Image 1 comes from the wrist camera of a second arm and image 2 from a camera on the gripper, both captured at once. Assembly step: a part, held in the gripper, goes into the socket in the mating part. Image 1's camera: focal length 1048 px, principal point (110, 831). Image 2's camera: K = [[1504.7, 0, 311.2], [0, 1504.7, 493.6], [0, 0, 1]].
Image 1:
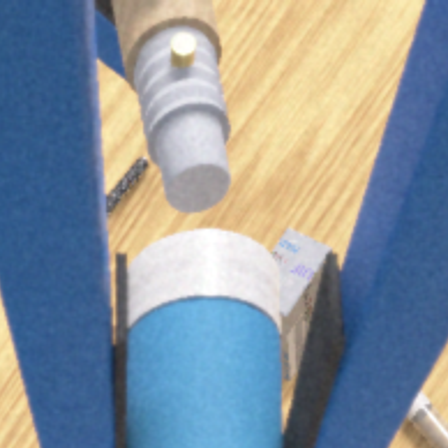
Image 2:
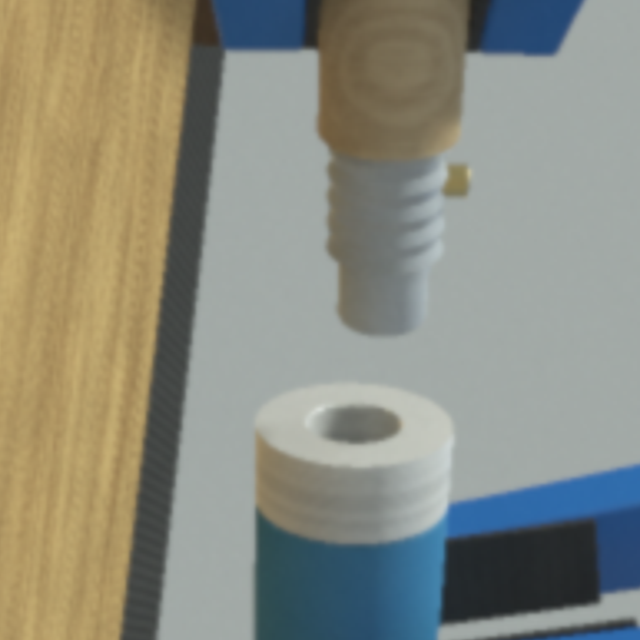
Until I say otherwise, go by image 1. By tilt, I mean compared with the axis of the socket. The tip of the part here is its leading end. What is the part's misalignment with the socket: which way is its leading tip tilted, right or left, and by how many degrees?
Right, 9 degrees
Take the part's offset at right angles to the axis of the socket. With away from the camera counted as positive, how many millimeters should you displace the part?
2.4 mm
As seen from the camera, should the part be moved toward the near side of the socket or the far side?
far
